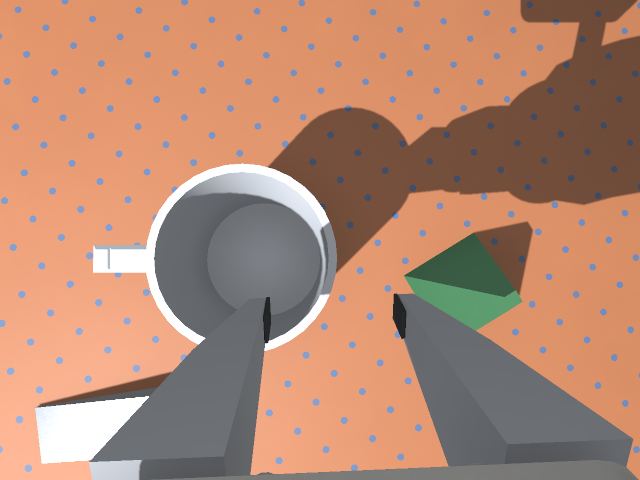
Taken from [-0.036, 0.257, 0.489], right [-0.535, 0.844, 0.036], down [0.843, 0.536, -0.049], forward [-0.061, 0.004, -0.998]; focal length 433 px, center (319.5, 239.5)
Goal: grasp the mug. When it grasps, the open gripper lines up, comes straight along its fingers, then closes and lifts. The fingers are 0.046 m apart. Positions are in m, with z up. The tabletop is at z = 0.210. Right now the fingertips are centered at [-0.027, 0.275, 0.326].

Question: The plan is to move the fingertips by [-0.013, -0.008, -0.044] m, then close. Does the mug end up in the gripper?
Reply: Yes

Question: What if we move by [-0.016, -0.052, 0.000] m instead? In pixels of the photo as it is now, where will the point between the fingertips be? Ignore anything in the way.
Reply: [238, 198]

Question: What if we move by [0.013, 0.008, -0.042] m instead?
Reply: [325, 331]
